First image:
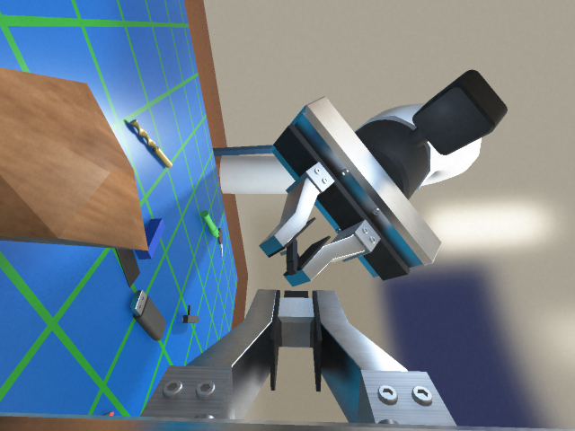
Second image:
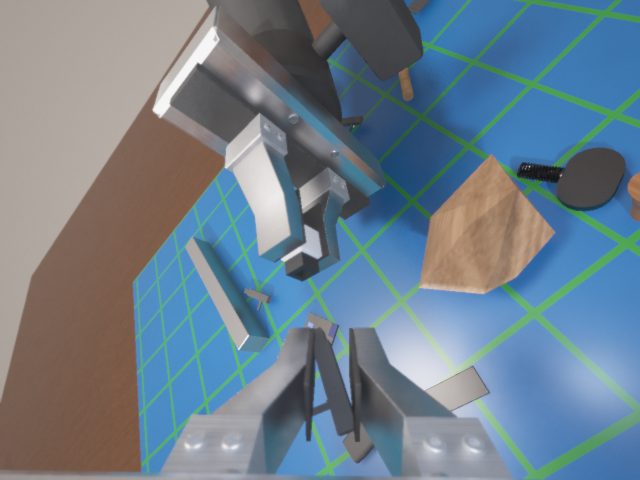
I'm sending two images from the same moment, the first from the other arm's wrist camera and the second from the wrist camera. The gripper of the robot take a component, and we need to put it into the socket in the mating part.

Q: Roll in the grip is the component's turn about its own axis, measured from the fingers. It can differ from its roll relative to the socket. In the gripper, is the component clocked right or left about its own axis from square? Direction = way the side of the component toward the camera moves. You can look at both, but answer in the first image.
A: Right

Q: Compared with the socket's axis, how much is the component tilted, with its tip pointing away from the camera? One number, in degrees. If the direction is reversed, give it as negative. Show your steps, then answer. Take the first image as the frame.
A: Tip at [291, 272]
30 mm back along its center line: [292, 243]
If it were straight, that would be at [292, 252]
The difference has a component of 8.5 px closer to the camera
At about 1.43 px/mm, that's 8.5 / 1.43 = 5.9 mm
Its rear end leans asin(5.9 / 30) = 11° that way, so its tip points farther from the camera
Answer: +11

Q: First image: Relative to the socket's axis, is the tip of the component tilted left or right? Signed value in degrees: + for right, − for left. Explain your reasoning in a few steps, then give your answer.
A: Tip at [291, 272]
30 mm back along its center line: [292, 243]
If it were straight, that would be at [292, 252]
The difference has a component of 0.8 px left
At about 1.53 px/mm, that's 0.8 / 1.53 = 0.5 mm
Its rear end leans asin(0.5 / 30) = 1° that way, so its tip points right
Answer: +1

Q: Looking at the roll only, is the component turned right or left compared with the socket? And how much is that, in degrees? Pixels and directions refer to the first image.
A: 26 degrees left

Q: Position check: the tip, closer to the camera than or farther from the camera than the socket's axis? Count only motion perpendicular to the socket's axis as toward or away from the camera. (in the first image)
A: Closer
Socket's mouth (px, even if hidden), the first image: [296, 301]
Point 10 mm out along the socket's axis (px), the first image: [296, 290]
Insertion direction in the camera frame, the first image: [-0.03, 0.25, -0.97]
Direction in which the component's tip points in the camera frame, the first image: [-0.02, 0.43, -0.90]
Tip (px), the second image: [317, 330]
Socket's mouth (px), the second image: [302, 273]
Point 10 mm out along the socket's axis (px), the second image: [305, 293]
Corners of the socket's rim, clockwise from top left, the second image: [294, 274], [302, 269], [310, 272], [302, 277]
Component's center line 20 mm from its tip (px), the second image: [332, 379]
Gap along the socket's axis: 26.3 mm
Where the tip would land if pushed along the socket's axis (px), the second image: [309, 273]
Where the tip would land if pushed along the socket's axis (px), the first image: [290, 297]

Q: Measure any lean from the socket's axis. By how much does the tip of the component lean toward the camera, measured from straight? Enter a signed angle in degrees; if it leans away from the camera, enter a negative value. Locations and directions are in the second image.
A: -7°

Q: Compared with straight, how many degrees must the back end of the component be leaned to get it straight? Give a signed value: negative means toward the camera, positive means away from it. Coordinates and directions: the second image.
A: +7°
